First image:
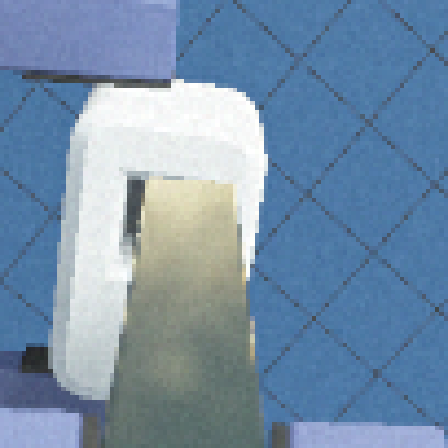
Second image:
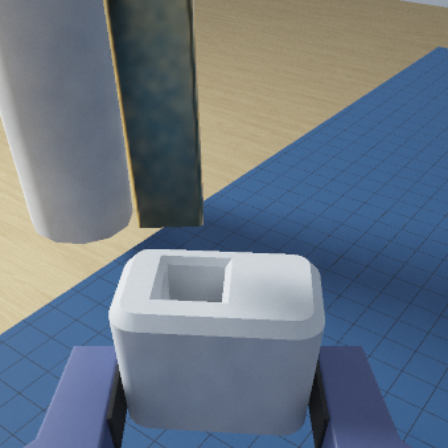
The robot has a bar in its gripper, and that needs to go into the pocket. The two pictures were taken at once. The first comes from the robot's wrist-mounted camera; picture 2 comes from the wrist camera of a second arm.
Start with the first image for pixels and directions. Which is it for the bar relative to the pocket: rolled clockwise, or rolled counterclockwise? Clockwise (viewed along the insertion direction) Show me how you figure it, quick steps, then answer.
Across its tip, its midline runs from [144, 224] to [234, 228]
Matched to the pocket, that would run from [144, 220] to [234, 232]
So it's rolled about 5° counterclockwise
Answer: Counterclockwise

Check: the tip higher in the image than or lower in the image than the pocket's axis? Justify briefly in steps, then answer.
Tip at [189, 226], pocket at [166, 230]
Gap along the axis ≈ 10.6 mm
Pushed straight in, it lands at [190, 206]
Its miss has a component of 24.6 px up in the image
Scale that way ≈ 8.6 px/mm
Offset = 24.6 / 8.6 = 2.9 mm
Answer: Higher

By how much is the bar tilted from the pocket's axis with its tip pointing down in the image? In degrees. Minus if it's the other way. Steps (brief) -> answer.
Tip at [189, 226]
50 mm back along its center line: [186, 344]
If it were straight, that would be at [181, 357]
The difference has a component of 13.7 px up in the image
At about 11.66 px/mm, that's 13.7 / 11.66 = 1.2 mm
Its rear end leans asin(1.2 / 50) = 1° that way, so its tip points down in the image
Answer: +1
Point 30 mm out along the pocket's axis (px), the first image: [158, 296]
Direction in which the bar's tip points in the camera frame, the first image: [0.00, -0.42, 0.91]
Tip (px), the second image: [171, 211]
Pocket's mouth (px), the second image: [192, 277]
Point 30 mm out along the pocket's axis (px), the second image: [183, 75]
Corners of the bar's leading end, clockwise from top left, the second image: [142, 197], [203, 195], [203, 226], [137, 228]
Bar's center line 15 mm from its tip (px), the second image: [161, 106]
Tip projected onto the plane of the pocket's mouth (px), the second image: [176, 268]

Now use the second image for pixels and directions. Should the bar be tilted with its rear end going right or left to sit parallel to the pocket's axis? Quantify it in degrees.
1° right
